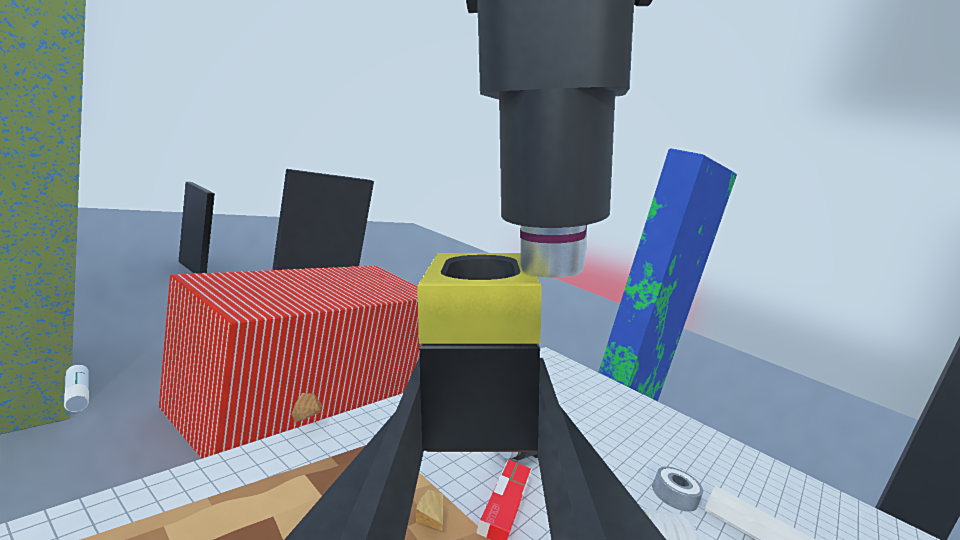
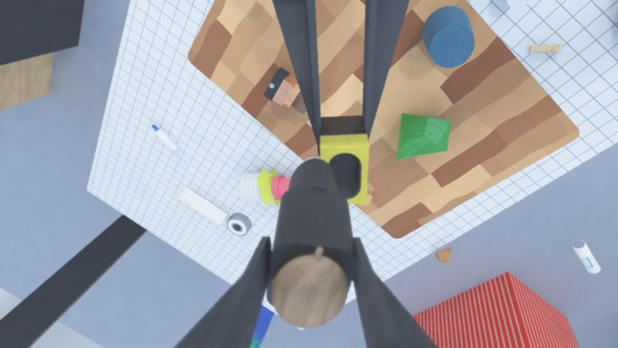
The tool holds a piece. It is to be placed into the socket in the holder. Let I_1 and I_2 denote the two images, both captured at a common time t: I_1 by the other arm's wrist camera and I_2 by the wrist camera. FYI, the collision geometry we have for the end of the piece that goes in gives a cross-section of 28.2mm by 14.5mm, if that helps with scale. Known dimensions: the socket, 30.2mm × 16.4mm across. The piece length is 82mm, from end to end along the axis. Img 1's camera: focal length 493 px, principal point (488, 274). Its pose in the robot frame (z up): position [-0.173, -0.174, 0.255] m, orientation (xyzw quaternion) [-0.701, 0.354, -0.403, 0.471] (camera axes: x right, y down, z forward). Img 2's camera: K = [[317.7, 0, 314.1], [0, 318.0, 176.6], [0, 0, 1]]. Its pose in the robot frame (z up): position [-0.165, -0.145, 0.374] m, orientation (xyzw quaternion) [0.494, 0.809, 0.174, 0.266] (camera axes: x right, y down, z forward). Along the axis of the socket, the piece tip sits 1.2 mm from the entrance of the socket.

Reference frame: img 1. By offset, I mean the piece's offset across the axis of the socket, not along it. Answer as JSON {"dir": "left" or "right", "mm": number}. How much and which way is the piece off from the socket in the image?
{"dir": "right", "mm": 17.9}

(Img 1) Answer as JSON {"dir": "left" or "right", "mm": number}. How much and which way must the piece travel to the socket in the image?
{"dir": "left", "mm": 17.9}

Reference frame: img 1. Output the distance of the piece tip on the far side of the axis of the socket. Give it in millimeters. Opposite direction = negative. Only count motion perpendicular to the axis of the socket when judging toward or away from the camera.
0.0
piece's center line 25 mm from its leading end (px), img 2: (311, 204)
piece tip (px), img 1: (554, 261)
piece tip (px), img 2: (312, 178)

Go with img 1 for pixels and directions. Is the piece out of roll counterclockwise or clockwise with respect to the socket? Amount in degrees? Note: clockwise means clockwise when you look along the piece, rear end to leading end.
12 degrees clockwise
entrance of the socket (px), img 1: (480, 265)

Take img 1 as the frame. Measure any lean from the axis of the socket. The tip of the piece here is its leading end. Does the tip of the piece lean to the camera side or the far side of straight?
It leans to the far side, by 4°.

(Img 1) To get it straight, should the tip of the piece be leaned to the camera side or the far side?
Lean it 4° to the camera side.
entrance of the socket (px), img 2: (344, 177)
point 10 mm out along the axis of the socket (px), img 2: (345, 188)
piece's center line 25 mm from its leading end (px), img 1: (556, 155)

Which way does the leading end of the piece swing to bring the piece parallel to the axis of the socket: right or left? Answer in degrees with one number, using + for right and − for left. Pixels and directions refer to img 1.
-1

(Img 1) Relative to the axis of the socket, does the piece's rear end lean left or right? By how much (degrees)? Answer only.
1 degree left
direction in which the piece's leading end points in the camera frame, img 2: [0.01, -0.52, 0.86]
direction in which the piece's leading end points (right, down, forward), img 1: [0.02, 0.96, 0.28]
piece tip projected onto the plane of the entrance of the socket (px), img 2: (312, 176)
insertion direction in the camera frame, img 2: [0.03, -0.58, 0.82]
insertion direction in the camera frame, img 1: [0.00, 0.98, 0.21]
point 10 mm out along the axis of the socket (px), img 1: (480, 224)

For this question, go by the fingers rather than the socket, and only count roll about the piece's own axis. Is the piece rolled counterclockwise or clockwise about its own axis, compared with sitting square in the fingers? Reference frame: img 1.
clockwise
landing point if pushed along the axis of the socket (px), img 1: (554, 266)
